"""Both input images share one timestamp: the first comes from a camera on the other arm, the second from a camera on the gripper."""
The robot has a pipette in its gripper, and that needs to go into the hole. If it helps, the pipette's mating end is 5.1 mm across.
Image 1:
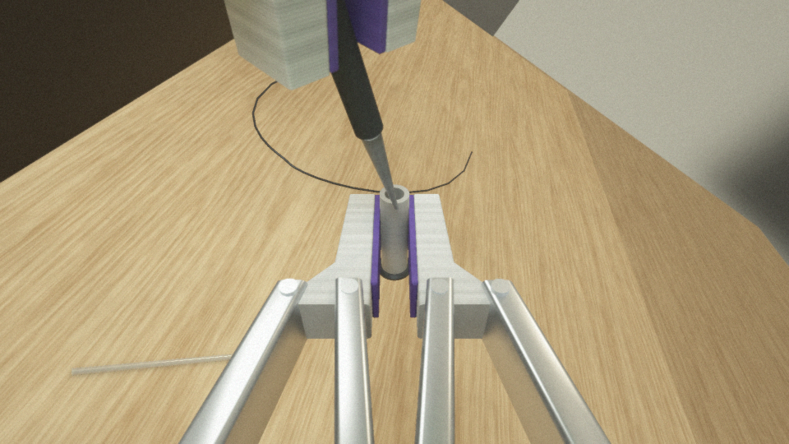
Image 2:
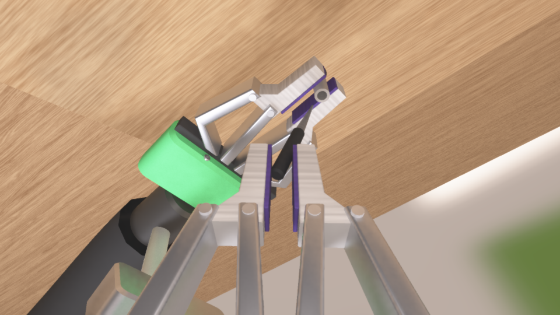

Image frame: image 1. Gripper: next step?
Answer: Swing the pipette's tail end 12° right and 13° farther from the camera, pivoting on its tip. Move the pipette 0.6 mm left and 7.8 mm farther from the camera. Then guide it straight in.
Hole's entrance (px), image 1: (394, 193)
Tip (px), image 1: (396, 208)
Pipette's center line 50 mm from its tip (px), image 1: (342, 54)
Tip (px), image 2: (312, 105)
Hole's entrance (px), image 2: (322, 95)
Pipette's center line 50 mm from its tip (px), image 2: (287, 154)
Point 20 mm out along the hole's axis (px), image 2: (325, 112)
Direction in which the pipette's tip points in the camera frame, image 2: [0.32, -0.58, 0.75]
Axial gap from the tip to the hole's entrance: 1.2 mm
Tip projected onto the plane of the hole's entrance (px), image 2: (312, 104)
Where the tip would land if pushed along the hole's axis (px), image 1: (396, 211)
